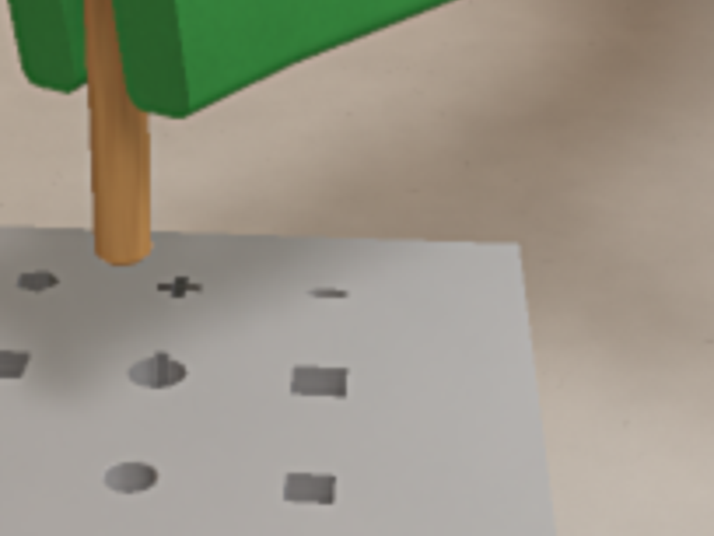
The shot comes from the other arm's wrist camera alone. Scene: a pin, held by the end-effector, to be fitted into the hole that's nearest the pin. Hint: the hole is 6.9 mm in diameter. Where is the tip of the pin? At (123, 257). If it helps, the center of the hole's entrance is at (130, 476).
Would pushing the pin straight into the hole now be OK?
Yes. It's lined up and straight, so push it straight in.
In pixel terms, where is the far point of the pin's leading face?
(122, 248)
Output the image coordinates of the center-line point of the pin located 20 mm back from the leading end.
(118, 89)
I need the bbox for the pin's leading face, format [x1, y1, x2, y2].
[103, 248, 142, 266]
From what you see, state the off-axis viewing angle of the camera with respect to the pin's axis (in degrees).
63 deg
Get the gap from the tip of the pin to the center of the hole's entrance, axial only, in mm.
31.0 mm
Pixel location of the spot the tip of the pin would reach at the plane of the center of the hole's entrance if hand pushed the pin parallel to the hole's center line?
(130, 476)
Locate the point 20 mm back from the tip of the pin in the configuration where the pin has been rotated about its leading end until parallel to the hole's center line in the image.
(117, 89)
